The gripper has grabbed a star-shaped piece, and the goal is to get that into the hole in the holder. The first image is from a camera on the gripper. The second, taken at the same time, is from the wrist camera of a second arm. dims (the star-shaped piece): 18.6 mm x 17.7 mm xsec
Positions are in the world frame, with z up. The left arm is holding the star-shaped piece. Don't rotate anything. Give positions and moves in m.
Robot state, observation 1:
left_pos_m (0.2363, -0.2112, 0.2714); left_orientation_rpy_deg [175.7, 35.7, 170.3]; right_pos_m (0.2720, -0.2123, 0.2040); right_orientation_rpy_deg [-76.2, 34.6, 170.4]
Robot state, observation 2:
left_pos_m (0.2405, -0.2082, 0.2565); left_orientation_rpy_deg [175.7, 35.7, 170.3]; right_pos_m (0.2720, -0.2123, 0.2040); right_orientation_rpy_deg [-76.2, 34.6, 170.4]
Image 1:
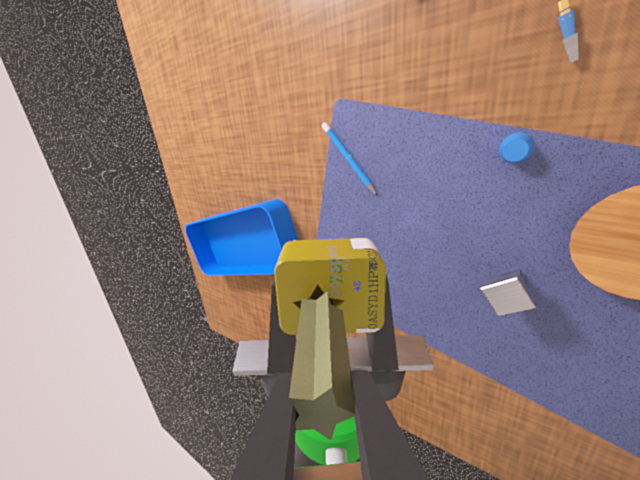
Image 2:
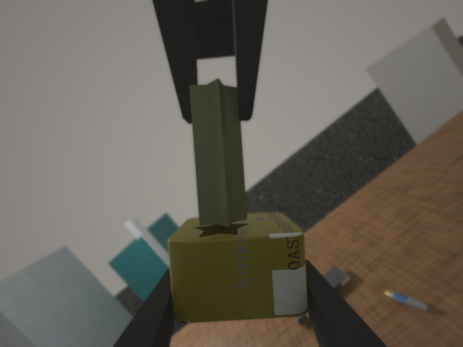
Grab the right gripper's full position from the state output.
(0.2720, -0.2123, 0.2040)
